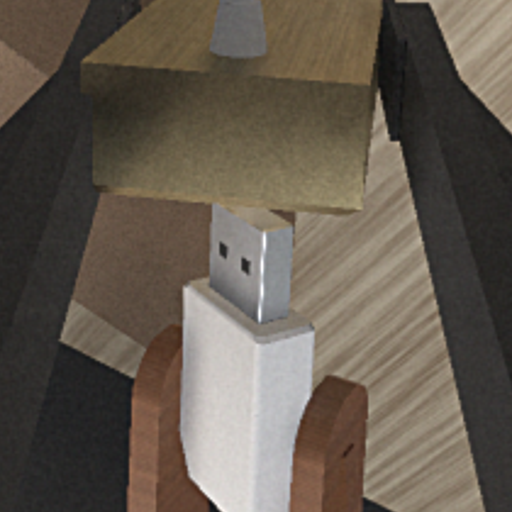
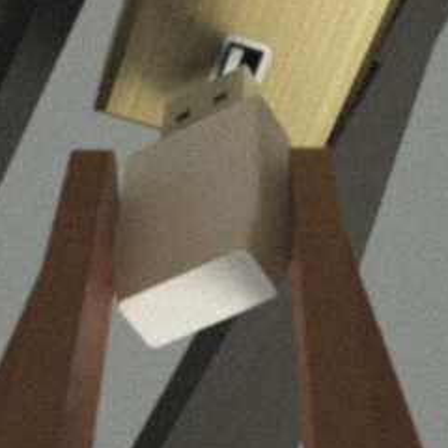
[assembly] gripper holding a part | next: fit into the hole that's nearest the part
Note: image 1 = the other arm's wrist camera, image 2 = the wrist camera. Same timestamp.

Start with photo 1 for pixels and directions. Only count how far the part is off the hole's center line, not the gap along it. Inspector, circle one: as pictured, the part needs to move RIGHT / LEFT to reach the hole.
Left

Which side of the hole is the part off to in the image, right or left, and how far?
Right, 2.5 mm

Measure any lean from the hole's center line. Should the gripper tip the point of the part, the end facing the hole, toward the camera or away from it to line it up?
Toward the camera

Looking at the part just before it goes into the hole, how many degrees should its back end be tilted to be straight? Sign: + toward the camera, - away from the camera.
-2°

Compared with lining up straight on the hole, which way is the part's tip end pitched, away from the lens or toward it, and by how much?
Away from the lens, 2°
